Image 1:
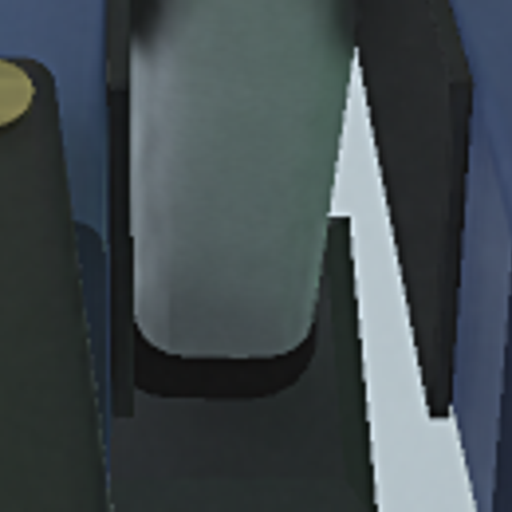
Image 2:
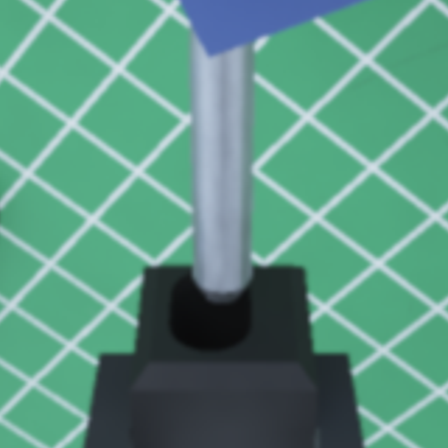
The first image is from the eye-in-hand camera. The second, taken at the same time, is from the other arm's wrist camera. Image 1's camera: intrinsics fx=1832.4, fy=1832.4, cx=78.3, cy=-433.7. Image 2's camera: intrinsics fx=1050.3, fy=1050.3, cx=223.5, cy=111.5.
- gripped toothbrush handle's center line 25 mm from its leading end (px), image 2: (222, 122)
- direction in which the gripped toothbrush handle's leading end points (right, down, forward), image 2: [0.00, 0.87, 0.50]
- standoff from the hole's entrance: 4 mm
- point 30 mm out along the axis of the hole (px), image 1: (219, 136)
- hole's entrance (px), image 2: (210, 308)
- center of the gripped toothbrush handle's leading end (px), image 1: (221, 326)
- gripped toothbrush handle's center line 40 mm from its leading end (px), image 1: (241, 50)
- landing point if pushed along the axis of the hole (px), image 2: (222, 304)
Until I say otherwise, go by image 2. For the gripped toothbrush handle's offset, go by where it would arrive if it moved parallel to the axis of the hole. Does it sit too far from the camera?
Yes.
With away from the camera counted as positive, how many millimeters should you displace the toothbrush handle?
-1 mm
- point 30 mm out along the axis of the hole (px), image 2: (208, 116)
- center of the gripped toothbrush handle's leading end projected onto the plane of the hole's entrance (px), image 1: (220, 346)
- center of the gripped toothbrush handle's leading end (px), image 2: (222, 283)
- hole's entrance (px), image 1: (208, 325)
